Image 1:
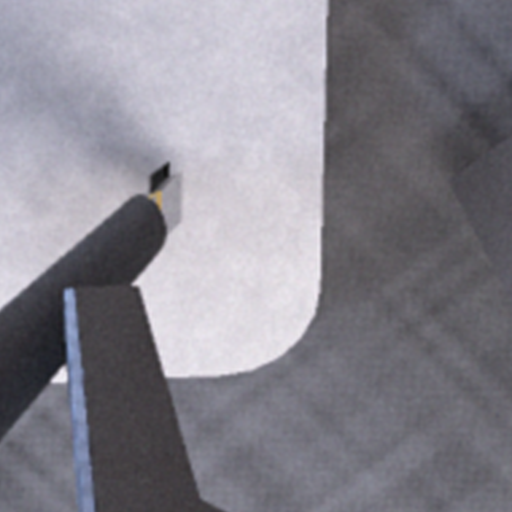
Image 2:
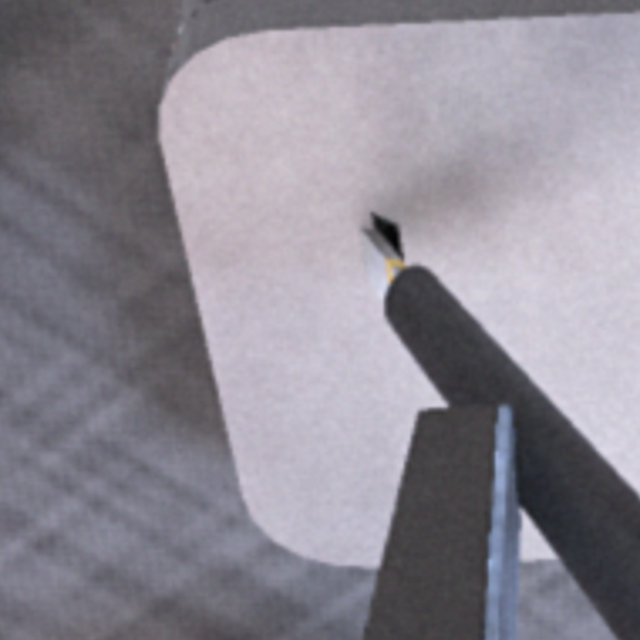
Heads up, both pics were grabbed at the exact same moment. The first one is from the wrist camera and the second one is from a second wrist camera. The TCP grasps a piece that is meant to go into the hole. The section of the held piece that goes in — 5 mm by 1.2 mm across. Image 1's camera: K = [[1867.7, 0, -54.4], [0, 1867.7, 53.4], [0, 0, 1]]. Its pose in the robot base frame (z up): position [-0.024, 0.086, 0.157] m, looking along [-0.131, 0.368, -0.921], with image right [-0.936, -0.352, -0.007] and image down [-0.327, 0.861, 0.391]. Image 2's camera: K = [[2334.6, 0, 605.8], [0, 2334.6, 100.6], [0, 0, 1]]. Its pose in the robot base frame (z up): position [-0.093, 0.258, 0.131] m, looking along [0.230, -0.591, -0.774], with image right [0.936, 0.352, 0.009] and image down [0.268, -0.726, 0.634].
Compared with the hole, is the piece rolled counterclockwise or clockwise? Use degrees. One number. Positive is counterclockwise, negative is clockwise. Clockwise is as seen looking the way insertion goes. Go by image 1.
0
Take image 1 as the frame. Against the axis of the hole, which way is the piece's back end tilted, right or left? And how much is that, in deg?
left, 31°
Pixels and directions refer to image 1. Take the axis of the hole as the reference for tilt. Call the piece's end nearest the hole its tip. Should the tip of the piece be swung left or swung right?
It should be swung left.
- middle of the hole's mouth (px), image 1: [160, 192]
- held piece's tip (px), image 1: [175, 194]
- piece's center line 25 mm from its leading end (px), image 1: [36, 334]
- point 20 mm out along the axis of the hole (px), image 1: [185, 311]
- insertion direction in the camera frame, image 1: [0.01, -0.39, 0.92]
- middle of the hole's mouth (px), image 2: [388, 243]
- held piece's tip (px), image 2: [369, 248]
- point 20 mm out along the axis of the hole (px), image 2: [368, 461]
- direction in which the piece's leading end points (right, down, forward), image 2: [-0.52, -0.51, 0.69]
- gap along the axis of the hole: 0.5 mm
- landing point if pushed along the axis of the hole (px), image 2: [370, 244]
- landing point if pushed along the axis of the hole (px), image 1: [174, 192]
